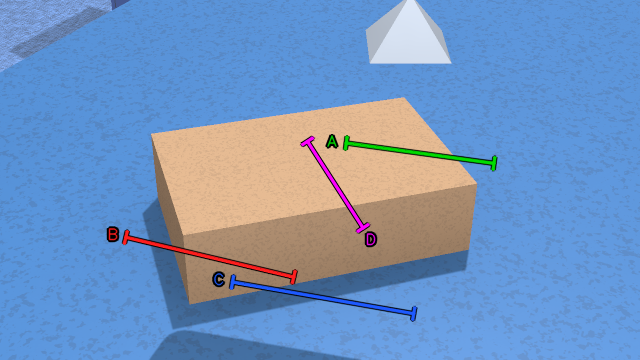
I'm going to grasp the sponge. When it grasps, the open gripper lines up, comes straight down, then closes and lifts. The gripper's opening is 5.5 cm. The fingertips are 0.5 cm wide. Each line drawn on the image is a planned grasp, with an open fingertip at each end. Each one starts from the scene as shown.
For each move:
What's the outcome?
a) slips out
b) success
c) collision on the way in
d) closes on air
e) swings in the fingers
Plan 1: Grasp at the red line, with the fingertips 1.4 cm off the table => a
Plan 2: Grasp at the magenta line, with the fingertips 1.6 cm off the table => c
